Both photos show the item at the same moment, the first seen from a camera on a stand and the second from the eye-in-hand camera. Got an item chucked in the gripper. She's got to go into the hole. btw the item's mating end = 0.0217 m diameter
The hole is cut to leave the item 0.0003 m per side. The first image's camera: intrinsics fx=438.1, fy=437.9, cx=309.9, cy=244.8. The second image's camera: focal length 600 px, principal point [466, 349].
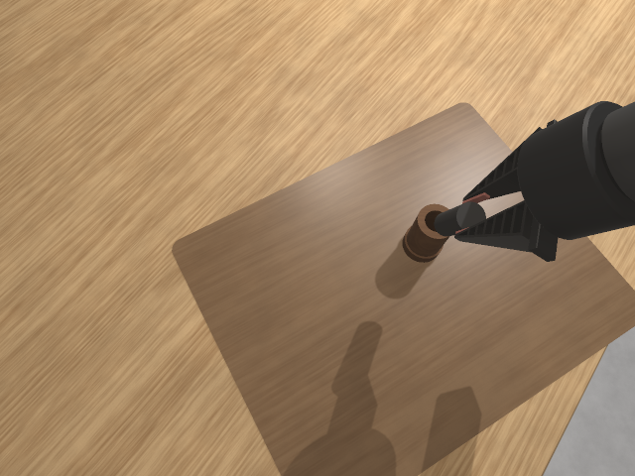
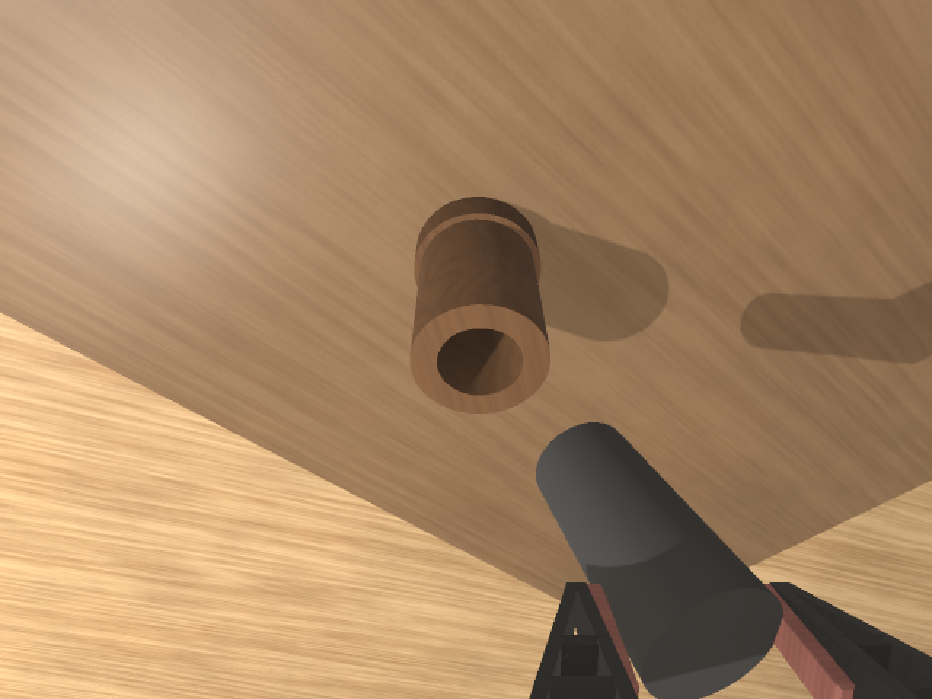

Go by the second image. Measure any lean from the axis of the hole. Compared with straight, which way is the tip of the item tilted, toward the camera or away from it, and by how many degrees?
Away from the camera, 9.3°

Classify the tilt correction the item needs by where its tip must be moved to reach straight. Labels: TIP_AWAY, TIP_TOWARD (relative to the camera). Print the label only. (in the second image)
TIP_TOWARD

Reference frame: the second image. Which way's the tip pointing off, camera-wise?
Away from the camera.

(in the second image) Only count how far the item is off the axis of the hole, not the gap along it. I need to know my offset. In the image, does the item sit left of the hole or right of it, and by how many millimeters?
Right of it, 20.5 mm

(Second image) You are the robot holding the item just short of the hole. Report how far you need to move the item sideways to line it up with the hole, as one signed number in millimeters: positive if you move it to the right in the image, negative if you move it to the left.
-20.5 mm

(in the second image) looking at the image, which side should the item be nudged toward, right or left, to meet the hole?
left

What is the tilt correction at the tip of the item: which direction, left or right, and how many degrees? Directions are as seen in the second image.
Right, 16.7°

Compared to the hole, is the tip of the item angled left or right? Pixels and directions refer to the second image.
Left.

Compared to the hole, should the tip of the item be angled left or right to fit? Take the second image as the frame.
Right.
